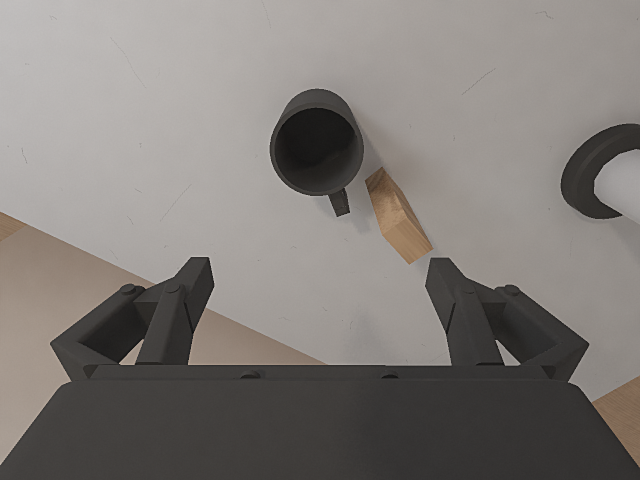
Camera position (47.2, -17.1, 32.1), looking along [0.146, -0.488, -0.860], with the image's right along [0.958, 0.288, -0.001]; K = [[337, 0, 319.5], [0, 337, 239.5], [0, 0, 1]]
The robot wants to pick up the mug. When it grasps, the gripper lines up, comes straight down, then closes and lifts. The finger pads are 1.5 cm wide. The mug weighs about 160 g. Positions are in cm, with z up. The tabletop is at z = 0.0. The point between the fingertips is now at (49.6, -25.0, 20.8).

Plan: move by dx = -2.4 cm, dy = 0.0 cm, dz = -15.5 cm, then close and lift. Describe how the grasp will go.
A finger hits the mug on the way in.

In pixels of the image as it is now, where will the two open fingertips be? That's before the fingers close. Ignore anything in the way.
(235, 150) and (347, 150)

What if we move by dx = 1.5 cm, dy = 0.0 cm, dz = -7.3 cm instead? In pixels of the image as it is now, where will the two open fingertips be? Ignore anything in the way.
(270, 206) and (417, 206)

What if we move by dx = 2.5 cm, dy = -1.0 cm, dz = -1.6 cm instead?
(271, 280) and (456, 280)

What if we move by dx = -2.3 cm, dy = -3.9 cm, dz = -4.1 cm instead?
(182, 274) and (340, 274)

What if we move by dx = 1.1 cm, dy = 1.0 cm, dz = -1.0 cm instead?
(246, 245) and (454, 246)

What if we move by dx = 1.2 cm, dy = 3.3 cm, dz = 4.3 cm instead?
(228, 282) and (568, 282)

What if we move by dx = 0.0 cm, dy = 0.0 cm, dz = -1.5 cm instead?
(221, 252) and (418, 252)

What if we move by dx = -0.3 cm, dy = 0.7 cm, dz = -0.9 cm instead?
(212, 245) and (421, 245)

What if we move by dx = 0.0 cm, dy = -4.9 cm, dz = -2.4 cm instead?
(212, 316) and (376, 316)
